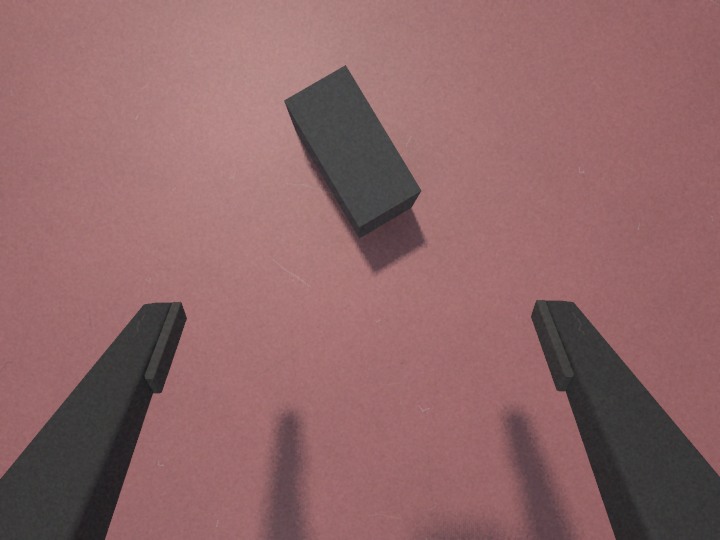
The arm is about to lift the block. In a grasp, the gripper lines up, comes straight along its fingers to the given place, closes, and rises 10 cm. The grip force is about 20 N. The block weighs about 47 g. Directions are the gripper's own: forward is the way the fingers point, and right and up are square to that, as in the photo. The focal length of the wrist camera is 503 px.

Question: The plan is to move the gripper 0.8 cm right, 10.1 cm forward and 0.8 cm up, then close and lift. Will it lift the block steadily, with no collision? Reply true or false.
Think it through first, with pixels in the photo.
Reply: Open fingertips: (267, 102) and (488, 101)
Their height above the table: 3.1 cm
Way in: clear.
The fingers overlap it by 0.9 cm from their tips.
Width at the pads: 2.9 cm
Once gripped, the pads press on it about 15° from head-on.
Weight: about 47 g
Center of mass: (353, 158)
The pads can hold that.
Answer: true

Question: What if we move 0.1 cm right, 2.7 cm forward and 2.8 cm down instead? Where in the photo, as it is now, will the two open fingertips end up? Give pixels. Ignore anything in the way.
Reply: (229, 307) and (493, 305)
